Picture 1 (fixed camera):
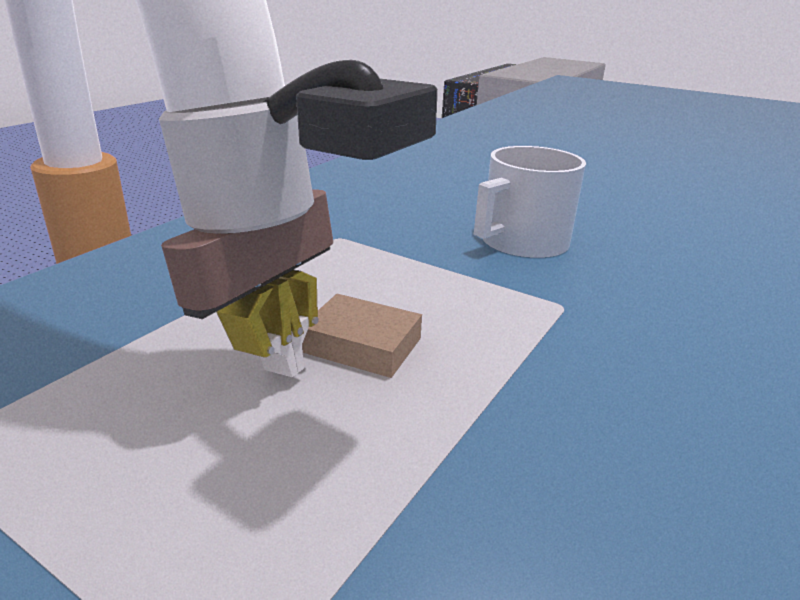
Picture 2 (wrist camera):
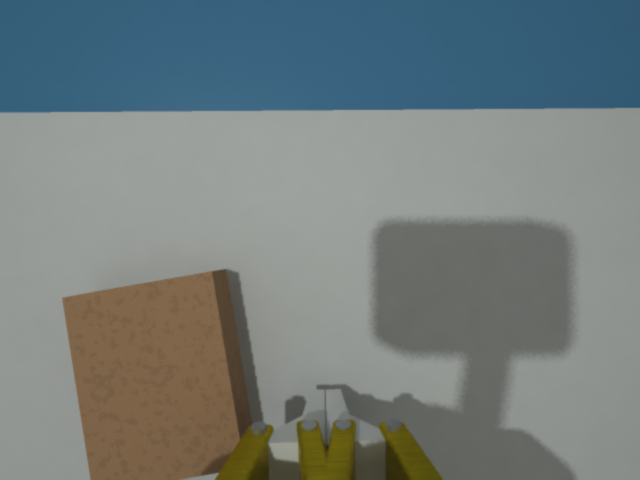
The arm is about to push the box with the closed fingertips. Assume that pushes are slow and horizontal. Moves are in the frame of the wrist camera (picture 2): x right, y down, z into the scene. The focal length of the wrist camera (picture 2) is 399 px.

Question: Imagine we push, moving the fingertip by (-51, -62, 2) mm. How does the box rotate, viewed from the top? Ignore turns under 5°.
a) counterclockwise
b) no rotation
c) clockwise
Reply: a

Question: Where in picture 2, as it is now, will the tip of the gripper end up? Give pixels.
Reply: (190, 250)

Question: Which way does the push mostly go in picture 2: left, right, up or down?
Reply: up

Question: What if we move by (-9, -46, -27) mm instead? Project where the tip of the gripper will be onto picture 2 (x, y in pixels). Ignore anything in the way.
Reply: (297, 305)
